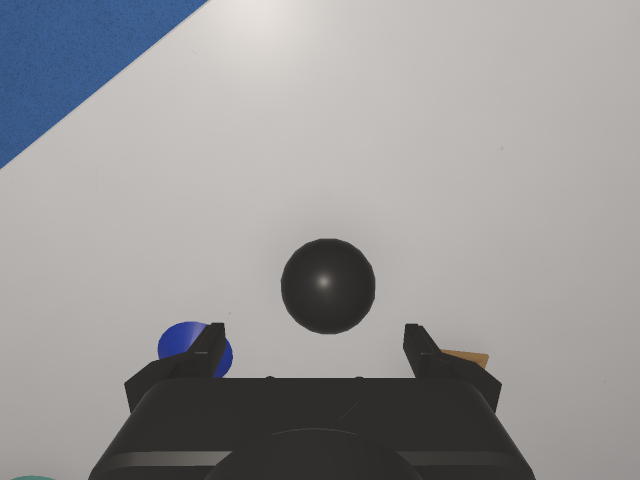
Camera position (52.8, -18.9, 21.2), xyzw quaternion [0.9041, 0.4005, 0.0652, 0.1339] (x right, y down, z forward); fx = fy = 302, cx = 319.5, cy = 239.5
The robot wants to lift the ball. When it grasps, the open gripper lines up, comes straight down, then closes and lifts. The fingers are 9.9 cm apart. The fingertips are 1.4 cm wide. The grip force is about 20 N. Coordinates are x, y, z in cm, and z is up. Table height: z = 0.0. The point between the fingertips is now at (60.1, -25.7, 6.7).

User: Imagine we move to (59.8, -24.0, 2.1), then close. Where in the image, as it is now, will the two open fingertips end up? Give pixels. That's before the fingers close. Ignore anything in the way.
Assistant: (258, 278) and (402, 278)

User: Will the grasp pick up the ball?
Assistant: Yes

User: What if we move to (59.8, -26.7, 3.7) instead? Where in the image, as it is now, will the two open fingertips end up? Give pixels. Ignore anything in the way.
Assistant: (224, 313) and (376, 313)

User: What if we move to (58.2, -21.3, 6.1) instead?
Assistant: (258, 256) and (444, 257)

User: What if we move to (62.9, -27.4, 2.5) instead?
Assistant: (254, 338) and (391, 339)

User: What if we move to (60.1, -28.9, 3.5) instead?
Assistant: (207, 334) and (354, 334)

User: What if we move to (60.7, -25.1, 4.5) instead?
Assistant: (248, 313) and (406, 314)

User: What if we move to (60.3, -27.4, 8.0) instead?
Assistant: (198, 370) and (387, 371)

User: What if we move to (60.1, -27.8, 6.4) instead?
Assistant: (202, 353) and (373, 353)

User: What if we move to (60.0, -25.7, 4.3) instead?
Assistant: (235, 311) and (392, 312)
